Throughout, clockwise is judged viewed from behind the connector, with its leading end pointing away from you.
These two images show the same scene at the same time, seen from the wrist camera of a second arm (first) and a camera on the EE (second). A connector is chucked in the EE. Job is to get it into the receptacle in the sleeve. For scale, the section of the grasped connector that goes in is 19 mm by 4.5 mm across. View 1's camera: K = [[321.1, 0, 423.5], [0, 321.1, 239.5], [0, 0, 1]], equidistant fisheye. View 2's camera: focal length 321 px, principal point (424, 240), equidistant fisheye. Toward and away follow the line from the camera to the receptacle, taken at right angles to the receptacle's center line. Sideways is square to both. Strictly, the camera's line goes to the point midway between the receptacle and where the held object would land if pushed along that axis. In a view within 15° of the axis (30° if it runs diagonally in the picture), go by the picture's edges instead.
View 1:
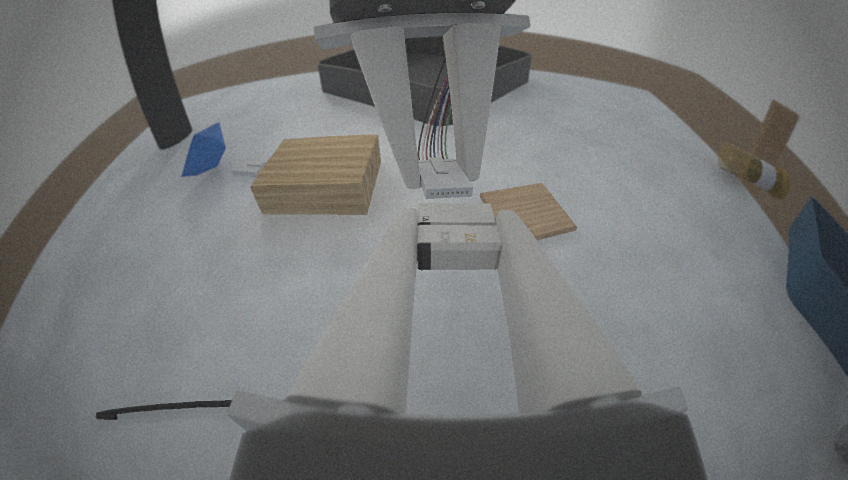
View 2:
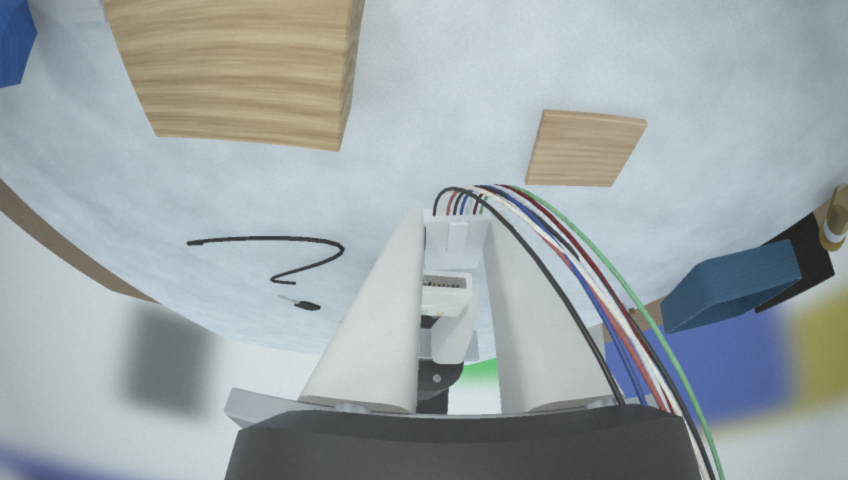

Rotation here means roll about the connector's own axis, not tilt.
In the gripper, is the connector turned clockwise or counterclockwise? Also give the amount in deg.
5° counterclockwise

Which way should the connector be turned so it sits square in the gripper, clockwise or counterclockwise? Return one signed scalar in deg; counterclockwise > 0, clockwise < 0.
-5

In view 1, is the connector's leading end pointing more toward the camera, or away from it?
Toward
